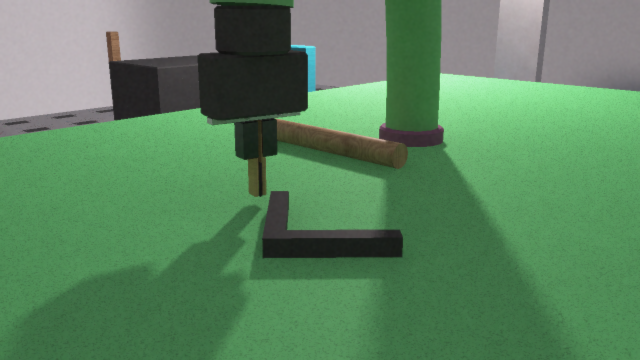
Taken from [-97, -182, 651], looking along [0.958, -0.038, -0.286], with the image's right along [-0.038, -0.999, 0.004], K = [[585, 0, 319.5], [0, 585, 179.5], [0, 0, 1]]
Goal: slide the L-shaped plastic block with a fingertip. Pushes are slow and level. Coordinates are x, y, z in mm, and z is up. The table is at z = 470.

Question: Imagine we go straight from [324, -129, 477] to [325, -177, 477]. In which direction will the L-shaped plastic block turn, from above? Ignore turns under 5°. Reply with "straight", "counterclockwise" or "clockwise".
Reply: counterclockwise
